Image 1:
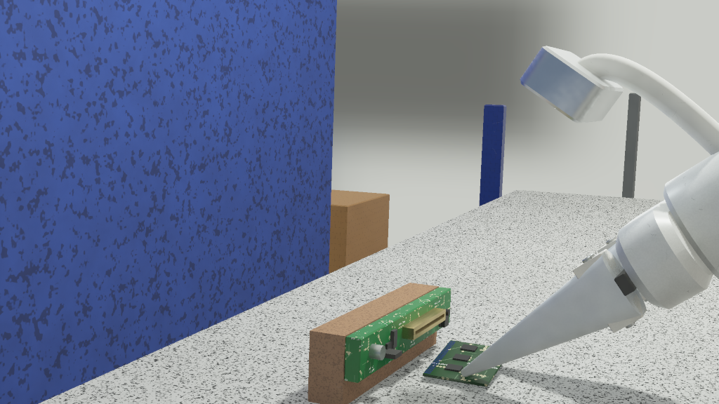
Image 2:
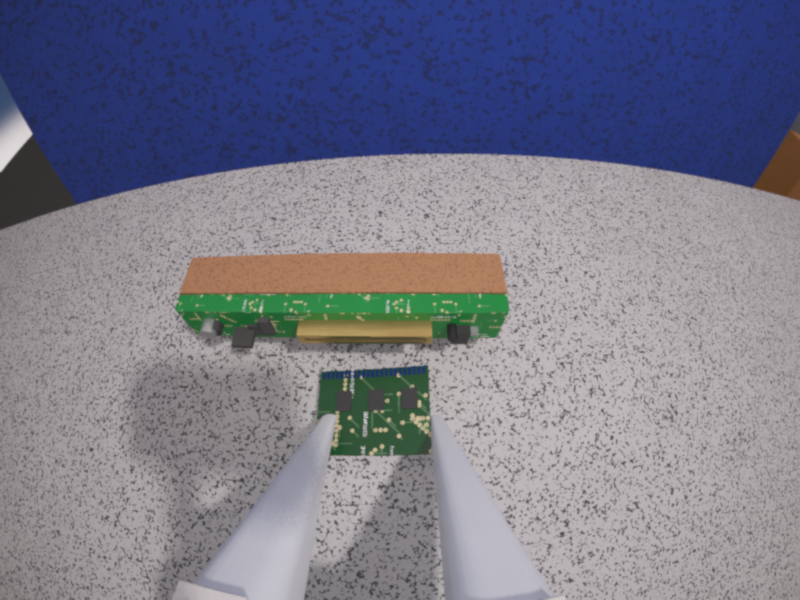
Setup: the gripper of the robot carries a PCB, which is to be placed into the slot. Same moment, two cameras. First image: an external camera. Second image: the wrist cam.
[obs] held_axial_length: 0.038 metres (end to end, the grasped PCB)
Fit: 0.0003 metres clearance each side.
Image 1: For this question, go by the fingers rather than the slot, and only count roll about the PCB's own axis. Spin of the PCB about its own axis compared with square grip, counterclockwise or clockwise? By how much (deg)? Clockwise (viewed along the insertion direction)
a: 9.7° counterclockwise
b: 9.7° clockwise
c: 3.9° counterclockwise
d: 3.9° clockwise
a

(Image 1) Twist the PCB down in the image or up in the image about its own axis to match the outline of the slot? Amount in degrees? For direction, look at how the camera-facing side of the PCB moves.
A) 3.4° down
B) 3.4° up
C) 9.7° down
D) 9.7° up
D

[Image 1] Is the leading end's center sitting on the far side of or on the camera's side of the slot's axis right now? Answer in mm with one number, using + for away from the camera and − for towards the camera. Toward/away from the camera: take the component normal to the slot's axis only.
+8.0

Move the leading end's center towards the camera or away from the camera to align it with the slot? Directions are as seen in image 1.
towards

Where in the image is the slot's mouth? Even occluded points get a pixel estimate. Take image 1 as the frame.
(430, 323)

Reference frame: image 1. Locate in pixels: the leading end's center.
(436, 357)

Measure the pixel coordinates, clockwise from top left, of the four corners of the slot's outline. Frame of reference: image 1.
(415, 331), (444, 313), (444, 317), (415, 335)

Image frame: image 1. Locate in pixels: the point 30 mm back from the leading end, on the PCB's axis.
(486, 365)

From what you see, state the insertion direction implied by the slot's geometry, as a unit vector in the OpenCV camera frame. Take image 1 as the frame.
[-0.91, -0.08, 0.41]

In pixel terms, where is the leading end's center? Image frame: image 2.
(373, 369)

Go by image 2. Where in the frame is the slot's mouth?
(363, 340)

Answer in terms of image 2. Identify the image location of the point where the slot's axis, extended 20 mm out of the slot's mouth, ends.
(361, 388)

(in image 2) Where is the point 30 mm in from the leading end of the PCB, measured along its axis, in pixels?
(371, 437)

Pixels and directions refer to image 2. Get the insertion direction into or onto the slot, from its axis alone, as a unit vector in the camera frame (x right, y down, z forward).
[0.00, -0.84, 0.54]

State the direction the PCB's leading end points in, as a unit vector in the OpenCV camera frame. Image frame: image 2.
[-0.01, -0.84, 0.54]

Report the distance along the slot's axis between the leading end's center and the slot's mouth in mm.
4.1 mm

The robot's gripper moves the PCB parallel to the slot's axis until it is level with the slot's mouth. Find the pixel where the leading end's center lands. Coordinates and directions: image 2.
(373, 360)

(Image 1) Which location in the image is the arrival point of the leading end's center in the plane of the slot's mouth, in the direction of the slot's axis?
(430, 356)
